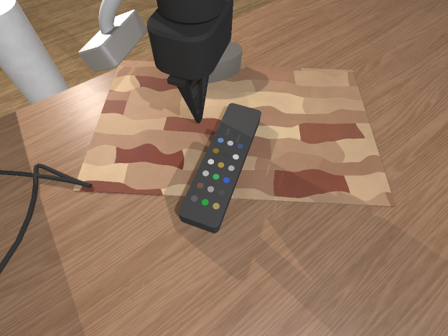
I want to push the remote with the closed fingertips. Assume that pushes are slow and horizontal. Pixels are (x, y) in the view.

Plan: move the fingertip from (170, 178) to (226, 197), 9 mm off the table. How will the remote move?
It slides, and turns counterclockwise by about 25° (seen from above).
